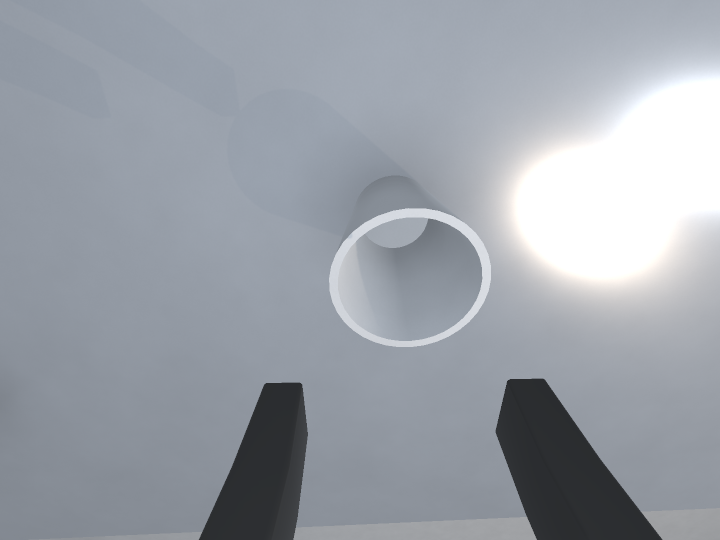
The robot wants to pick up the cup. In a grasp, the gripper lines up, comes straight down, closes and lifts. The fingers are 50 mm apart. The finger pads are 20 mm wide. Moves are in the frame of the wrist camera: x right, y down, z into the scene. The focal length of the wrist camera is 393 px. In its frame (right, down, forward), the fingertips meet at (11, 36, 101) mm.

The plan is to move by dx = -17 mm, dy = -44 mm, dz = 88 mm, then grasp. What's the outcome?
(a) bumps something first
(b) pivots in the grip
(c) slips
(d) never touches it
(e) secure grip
e

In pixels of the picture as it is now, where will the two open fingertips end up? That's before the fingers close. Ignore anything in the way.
(295, 253) and (399, 251)
